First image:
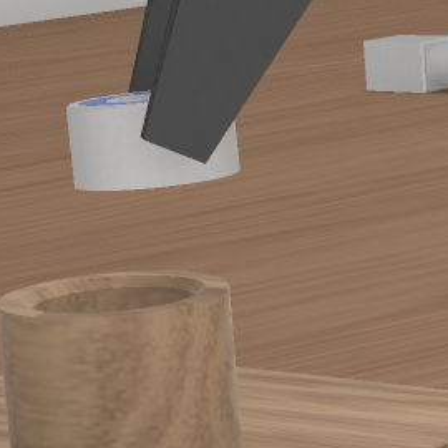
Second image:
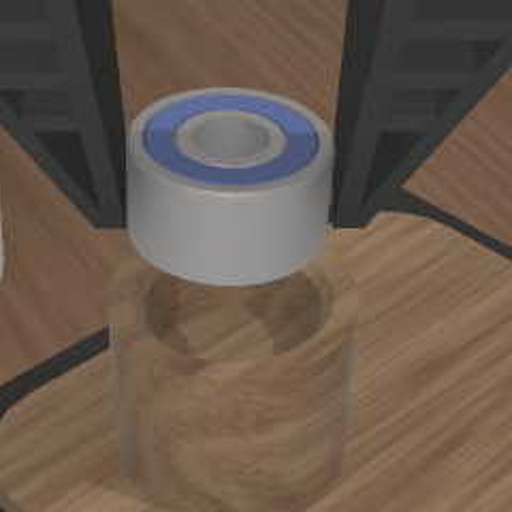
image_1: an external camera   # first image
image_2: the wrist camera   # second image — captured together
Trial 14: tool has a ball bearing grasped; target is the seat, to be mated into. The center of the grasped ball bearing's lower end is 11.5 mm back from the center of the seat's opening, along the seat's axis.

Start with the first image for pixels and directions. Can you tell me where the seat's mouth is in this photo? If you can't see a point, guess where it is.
(112,293)
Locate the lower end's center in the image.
(156,178)
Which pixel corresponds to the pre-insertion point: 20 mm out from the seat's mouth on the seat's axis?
(95,100)
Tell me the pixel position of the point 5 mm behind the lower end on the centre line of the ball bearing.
(151,129)
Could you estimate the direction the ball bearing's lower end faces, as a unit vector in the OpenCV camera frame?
[0.11, 0.99, 0.10]
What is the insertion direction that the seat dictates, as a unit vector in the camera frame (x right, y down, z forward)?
[0.10, 0.99, 0.13]
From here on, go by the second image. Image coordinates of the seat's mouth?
(232,295)
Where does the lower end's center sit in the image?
(226,226)
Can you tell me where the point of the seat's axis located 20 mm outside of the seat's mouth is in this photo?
(233,101)
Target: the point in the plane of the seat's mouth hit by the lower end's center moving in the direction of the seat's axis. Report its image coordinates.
(227,333)
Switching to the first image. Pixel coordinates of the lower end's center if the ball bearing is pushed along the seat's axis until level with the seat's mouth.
(166,289)
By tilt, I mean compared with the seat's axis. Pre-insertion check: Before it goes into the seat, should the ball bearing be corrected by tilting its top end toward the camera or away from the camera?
Its top end should be tilted 2.1° toward the camera.
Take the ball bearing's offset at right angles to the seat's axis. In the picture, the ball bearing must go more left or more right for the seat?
More left
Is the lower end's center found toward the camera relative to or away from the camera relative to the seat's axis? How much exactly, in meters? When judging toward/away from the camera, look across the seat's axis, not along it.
0.000 m
